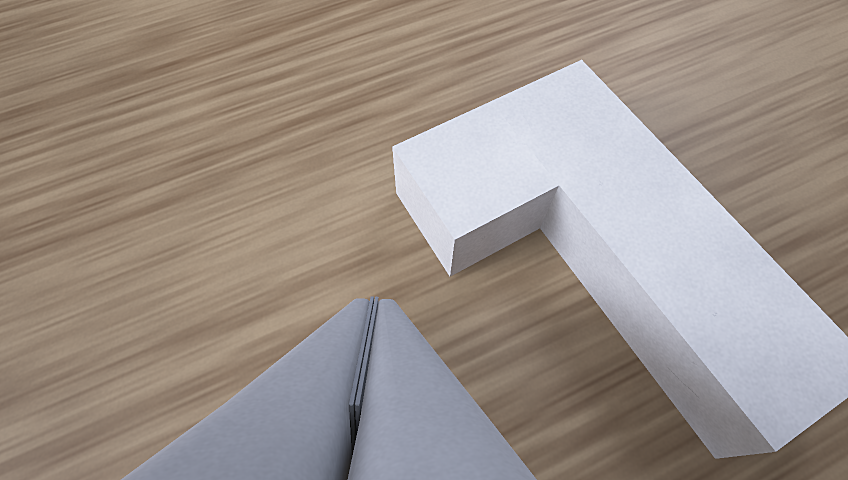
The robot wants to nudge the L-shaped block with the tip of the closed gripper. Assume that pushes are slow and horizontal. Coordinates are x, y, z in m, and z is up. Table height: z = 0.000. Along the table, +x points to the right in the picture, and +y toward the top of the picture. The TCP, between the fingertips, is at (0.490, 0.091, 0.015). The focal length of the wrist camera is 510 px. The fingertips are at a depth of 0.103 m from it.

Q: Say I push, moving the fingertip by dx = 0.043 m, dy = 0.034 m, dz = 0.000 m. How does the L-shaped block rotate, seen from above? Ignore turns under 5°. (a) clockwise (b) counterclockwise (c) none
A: a

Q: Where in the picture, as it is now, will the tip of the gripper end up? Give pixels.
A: (567, 183)

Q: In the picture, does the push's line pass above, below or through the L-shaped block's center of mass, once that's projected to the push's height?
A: Above it

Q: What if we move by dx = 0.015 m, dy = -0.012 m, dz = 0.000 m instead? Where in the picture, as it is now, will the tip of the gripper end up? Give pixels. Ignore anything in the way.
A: (450, 389)

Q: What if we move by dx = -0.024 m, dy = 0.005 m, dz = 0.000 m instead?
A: (257, 304)
